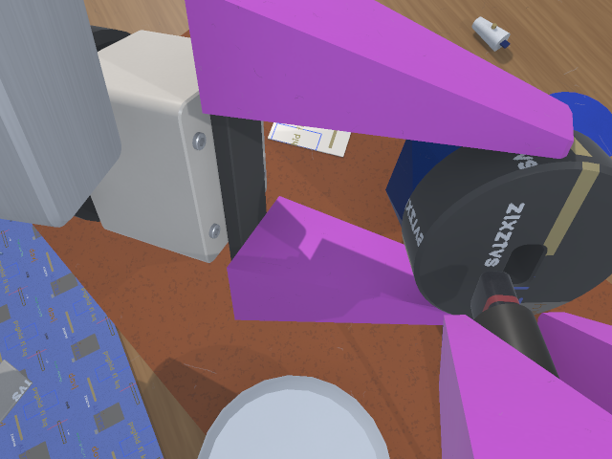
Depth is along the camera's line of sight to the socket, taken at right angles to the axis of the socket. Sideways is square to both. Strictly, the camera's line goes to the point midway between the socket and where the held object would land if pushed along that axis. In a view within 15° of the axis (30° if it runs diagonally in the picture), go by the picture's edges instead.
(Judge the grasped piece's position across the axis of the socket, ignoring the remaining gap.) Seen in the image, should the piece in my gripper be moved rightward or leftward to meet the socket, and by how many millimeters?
Rightward, 9.7 mm

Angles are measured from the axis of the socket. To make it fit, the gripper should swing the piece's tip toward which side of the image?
Left

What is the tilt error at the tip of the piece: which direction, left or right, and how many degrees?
Right, 5.2°

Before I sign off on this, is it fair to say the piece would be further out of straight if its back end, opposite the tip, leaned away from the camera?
No

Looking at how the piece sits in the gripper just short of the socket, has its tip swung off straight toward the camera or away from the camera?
Its tip has swung 6.8° away from the camera.
